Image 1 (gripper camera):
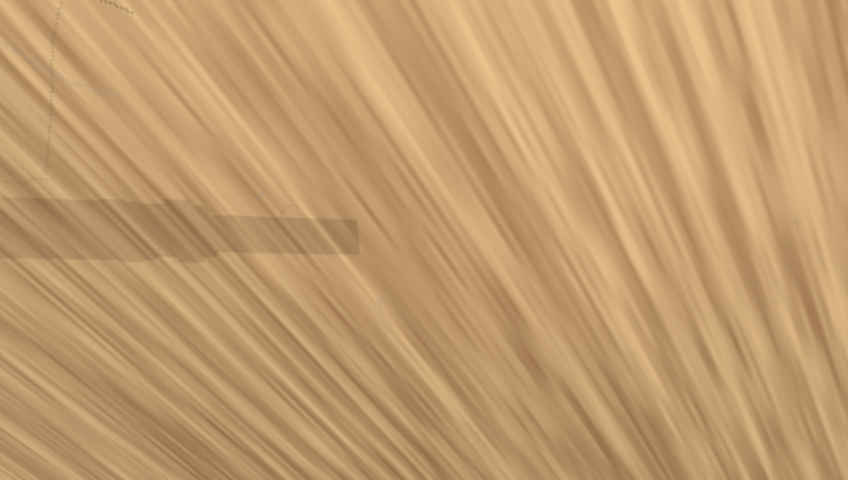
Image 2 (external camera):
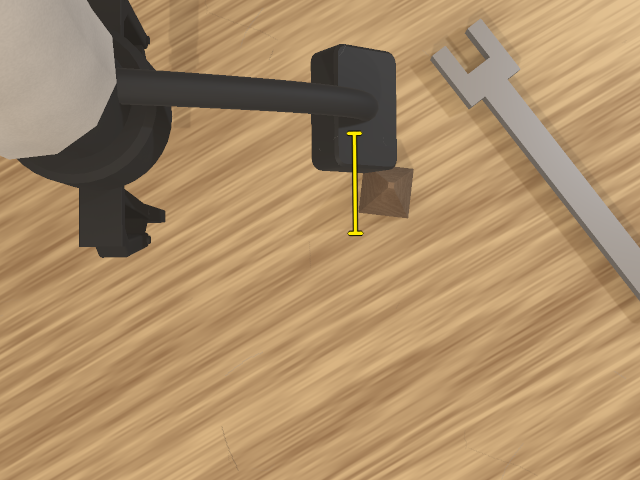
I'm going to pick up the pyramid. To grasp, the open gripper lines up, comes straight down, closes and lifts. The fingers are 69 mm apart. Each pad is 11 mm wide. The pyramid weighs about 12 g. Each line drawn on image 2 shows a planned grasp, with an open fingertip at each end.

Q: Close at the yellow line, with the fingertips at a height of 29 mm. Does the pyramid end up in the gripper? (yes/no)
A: no
